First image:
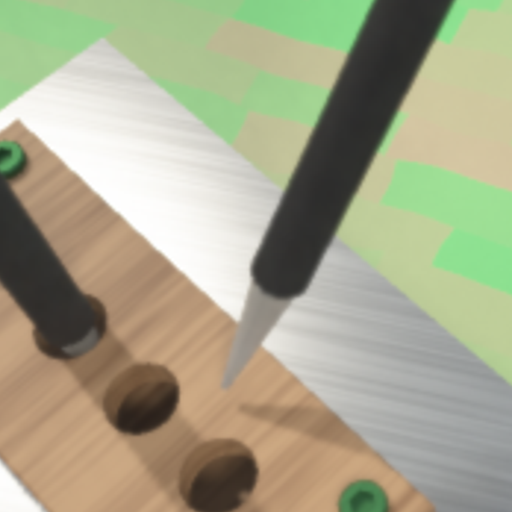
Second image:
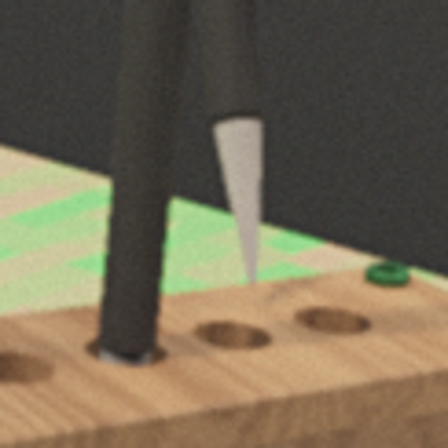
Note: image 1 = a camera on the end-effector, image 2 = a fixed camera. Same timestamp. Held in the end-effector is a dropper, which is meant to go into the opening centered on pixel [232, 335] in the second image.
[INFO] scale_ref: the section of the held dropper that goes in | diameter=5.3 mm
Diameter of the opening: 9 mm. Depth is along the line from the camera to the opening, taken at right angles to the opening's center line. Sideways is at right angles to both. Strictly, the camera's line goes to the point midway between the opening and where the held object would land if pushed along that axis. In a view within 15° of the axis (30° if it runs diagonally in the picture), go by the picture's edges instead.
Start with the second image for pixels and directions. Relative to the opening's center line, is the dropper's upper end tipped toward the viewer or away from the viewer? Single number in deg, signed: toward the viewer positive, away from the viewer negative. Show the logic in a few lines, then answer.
If it were straight, the dropper would be seen about 71° from end-on
It's seen about 100° from end-on
Its upper end leans 100 - 71 = 29° away from the viewer, so its leading end points toward the viewer
Answer: -29
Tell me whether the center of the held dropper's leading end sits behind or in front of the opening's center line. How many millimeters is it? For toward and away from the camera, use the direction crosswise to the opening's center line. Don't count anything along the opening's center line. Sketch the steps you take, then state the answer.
The second image: leading end at (252,282), opening at (232,335)
The first image: leading end at (225,386), opening at (141,398)
Let g be the gap along the axis, d the offset away from the second image's camera, and s the offset to the right in the second image
s ≈ 1.6 mm
In the second image it looks 6.3 mm out along the axis: 0.93 g + 0.35 d = 6.3
In the first image it looks 8.1 mm across the axis (right is positive): 0.87 d - 0.49 s = 8.1
Solving: g = 2.9 mm, d = 10.2 mm
Answer: 10.2 mm behind
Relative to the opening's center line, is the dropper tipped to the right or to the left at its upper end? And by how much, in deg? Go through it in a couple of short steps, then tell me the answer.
Leading end at (252,282)
30 mm back along its center line: (229,33)
If it were straight, that would be at (282,27)
The difference has a component of 53.2 px to the left
At about 8.86 px/mm, that's 53.2 / 8.86 = 6.0 mm
Its upper end leans asin(6.0 / 30) = 12° that way, so its leading end points to the right
Answer: 12 degrees left
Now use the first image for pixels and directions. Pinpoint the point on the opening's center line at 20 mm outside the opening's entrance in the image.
(89,323)
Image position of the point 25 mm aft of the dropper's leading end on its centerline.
(296,241)
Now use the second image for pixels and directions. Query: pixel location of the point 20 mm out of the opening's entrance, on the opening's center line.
(252,162)
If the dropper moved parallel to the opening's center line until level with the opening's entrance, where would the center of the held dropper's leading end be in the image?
(250,305)
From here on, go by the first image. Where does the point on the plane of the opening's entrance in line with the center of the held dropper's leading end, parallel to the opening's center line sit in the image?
(230,396)
